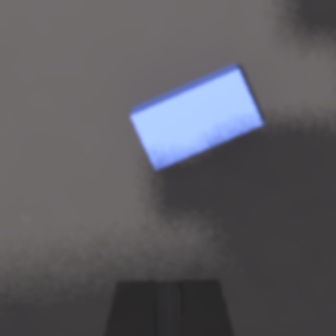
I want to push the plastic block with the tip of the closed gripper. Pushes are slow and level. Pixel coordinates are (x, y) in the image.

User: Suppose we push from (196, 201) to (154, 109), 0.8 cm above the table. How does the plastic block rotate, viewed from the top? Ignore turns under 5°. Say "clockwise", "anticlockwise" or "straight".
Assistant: clockwise

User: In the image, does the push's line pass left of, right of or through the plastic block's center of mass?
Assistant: Left of it

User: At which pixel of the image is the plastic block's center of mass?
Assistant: (196, 115)
